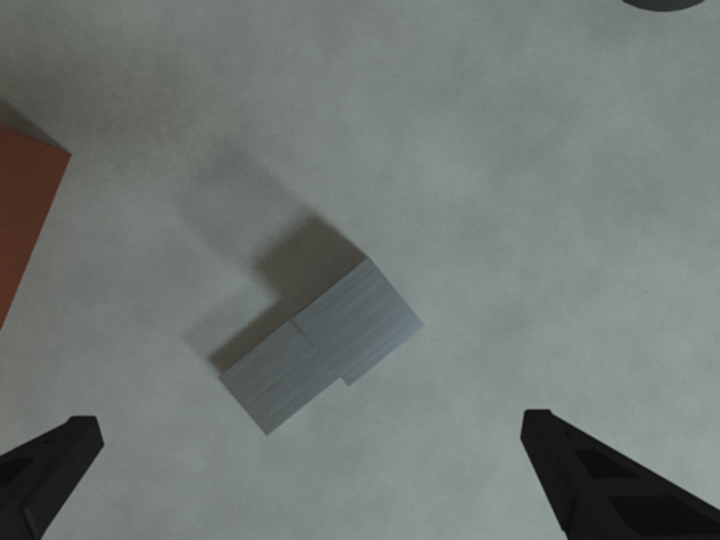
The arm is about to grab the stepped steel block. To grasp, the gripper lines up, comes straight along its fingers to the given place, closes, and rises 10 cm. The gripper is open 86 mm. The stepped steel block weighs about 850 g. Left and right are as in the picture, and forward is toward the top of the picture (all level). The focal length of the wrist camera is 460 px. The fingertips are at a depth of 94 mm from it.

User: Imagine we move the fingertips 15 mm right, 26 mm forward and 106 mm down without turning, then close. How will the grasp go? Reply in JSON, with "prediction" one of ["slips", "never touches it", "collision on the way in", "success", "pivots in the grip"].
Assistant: {"prediction": "never touches it"}
